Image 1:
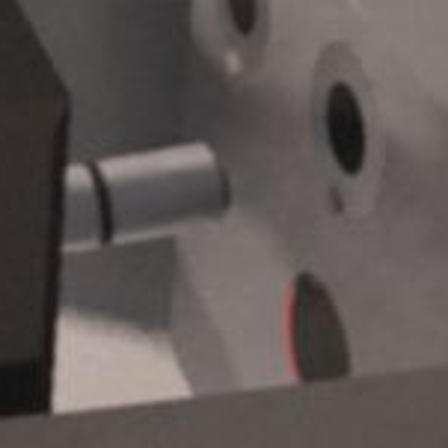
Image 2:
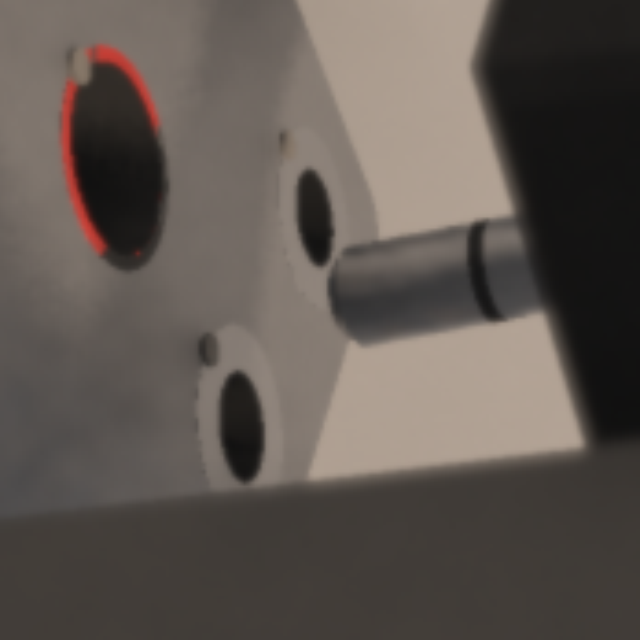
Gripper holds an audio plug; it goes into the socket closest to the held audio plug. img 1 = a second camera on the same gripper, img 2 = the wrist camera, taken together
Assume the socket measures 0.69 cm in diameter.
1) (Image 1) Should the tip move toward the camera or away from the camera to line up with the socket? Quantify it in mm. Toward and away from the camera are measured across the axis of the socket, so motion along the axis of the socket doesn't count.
toward, 6 mm

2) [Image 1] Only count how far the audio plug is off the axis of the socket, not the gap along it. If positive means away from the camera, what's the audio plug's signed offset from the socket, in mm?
+6 mm

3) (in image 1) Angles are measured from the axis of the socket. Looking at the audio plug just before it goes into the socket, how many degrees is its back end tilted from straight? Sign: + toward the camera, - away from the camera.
-2°

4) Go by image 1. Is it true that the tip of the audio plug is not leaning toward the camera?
No

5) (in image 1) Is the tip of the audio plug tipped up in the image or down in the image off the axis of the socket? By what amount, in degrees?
up, 2°

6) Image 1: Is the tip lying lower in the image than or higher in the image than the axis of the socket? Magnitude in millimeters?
lower, 3 mm
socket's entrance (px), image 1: (345,128)
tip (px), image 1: (220,182)
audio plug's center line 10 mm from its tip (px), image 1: (88,205)
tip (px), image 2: (342,299)
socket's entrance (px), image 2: (241,427)
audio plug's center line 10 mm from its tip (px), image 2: (501,268)
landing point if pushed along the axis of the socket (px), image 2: (223,317)
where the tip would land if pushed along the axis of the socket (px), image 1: (318,169)

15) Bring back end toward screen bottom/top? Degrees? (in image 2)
Toward screen bottom, 2°

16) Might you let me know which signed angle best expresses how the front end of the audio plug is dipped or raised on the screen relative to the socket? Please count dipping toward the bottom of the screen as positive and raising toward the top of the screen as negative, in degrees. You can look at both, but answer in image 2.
+2°

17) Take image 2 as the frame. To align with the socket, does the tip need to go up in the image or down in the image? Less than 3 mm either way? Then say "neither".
down

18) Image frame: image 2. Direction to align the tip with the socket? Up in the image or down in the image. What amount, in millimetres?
down, 7 mm
